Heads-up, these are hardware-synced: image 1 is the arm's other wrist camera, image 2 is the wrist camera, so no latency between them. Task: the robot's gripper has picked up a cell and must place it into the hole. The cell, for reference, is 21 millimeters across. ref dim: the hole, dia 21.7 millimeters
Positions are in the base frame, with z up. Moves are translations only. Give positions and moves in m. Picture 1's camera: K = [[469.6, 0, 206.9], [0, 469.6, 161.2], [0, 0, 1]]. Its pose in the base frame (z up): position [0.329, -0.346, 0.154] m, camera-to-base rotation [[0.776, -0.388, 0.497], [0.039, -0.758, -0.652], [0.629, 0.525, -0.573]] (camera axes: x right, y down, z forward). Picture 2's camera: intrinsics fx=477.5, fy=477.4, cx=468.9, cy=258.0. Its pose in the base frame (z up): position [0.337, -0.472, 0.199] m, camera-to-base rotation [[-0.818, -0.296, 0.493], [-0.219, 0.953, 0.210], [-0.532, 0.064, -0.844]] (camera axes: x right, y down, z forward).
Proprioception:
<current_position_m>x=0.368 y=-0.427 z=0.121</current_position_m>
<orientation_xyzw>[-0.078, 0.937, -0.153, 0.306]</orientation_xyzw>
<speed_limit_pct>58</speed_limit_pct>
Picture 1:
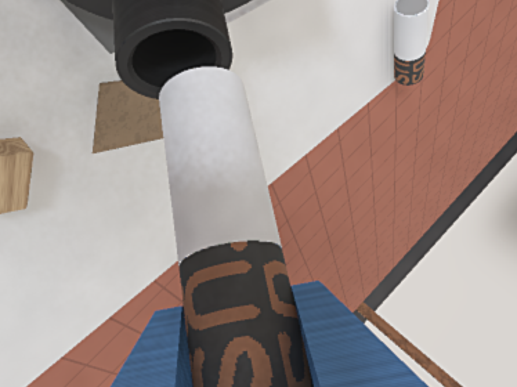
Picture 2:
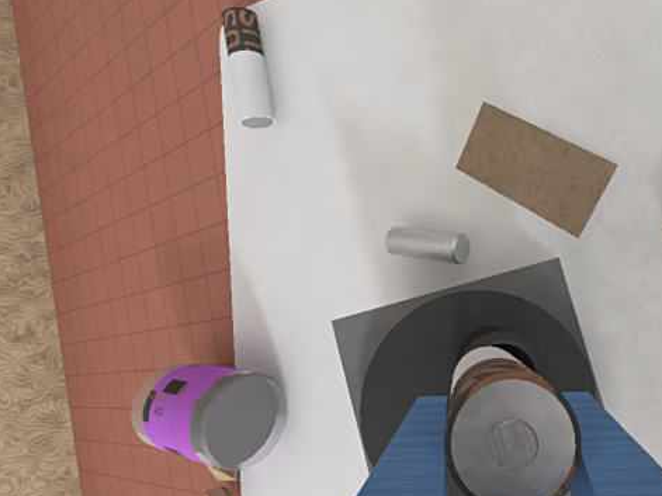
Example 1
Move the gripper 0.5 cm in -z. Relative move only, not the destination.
x=0.000 y=0.000 z=-0.005
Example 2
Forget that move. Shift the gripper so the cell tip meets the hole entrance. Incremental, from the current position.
x=0.001 y=0.003 z=-0.012
